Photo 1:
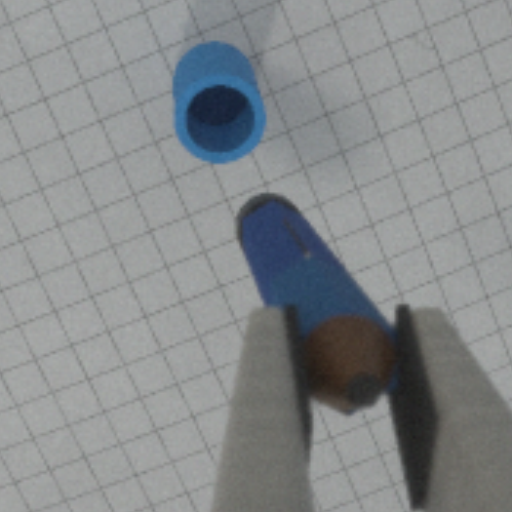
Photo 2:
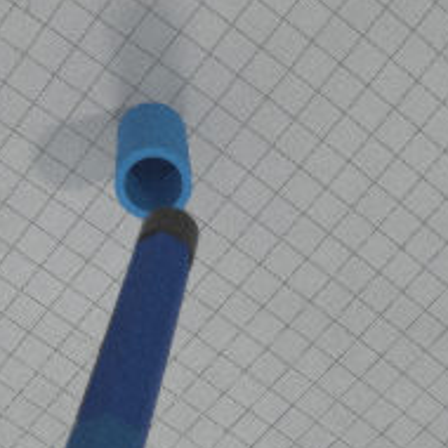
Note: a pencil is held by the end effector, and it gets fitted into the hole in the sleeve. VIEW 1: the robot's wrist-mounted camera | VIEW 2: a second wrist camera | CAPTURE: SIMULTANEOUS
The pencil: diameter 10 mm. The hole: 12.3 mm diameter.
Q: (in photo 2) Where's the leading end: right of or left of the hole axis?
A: Right

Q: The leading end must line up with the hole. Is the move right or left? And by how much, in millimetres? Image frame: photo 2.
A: Left, 3 mm

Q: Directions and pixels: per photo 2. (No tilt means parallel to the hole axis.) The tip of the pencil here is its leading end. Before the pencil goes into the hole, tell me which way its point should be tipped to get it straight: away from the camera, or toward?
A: Away

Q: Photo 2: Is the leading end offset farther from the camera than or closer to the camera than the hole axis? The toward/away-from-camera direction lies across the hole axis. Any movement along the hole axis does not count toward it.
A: Closer

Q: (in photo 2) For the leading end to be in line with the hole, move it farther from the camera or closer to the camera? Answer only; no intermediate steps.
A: Farther

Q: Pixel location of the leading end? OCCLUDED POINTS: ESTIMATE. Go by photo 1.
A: (268, 225)

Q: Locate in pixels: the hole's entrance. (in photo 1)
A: (220, 119)

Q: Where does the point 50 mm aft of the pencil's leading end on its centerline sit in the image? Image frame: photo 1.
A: (303, 286)

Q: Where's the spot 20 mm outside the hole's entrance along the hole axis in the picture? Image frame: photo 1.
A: (224, 148)

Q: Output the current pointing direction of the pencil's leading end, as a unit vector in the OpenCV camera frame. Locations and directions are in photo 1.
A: [-0.01, 0.00, 1.00]

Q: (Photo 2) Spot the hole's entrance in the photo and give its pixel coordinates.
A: (153, 184)

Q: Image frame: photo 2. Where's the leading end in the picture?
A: (170, 230)

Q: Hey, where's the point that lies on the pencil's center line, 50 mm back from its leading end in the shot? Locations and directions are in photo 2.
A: (118, 406)

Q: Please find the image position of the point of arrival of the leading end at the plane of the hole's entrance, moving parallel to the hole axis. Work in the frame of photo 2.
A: (165, 148)

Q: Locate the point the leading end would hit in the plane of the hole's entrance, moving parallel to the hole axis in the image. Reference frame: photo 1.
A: (251, 152)
